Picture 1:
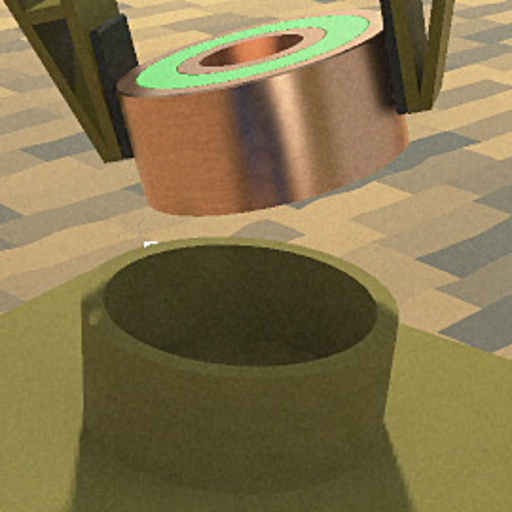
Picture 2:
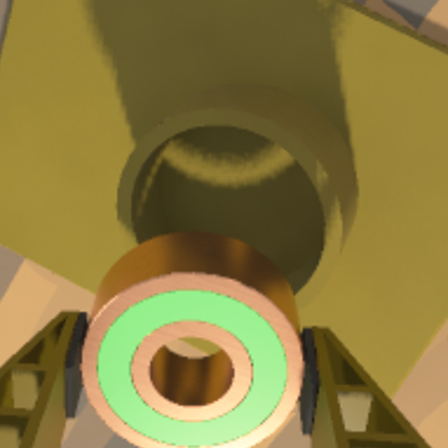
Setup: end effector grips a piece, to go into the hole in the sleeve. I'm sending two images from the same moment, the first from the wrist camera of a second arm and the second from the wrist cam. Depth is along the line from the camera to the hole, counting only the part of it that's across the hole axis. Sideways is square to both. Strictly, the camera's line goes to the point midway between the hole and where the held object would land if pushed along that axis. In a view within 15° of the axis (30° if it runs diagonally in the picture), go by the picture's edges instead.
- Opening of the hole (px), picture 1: (240, 299)
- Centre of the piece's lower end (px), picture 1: (275, 165)
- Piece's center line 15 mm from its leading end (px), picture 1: (255, 71)
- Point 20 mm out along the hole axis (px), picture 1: (248, 178)
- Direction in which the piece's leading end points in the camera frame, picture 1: [0.22, 0.82, 0.53]
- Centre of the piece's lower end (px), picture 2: (194, 325)
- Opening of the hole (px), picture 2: (224, 224)
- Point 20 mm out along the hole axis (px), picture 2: (195, 263)
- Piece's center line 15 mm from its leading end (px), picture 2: (192, 364)
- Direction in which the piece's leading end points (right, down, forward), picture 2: [0.06, -0.51, 0.86]
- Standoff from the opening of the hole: 0.0168 m
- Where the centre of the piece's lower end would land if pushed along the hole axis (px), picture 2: (218, 289)
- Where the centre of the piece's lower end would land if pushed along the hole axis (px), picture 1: (267, 261)

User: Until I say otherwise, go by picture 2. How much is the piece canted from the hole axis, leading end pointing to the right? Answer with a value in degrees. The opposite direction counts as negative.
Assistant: -15

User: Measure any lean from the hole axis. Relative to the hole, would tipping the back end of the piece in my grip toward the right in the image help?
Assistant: No

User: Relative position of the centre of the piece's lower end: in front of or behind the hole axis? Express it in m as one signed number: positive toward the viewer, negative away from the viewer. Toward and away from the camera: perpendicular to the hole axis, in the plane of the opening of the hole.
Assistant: -0.0149

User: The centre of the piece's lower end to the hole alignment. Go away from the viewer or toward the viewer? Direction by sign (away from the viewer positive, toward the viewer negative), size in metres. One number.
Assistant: -0.0149
